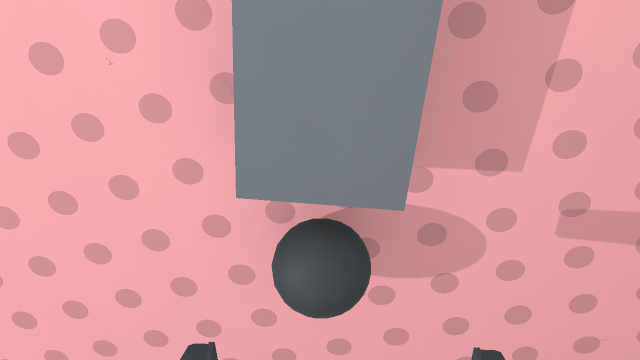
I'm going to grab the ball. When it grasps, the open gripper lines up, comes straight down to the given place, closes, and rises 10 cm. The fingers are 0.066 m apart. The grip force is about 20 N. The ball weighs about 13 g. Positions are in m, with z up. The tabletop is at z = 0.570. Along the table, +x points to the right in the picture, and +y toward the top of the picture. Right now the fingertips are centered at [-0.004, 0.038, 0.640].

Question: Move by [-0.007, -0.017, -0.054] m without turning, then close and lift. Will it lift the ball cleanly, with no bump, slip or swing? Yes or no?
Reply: Yes

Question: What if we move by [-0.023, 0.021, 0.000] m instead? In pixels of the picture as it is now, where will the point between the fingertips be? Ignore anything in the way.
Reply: [250, 297]

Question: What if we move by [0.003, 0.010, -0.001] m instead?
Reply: [356, 331]
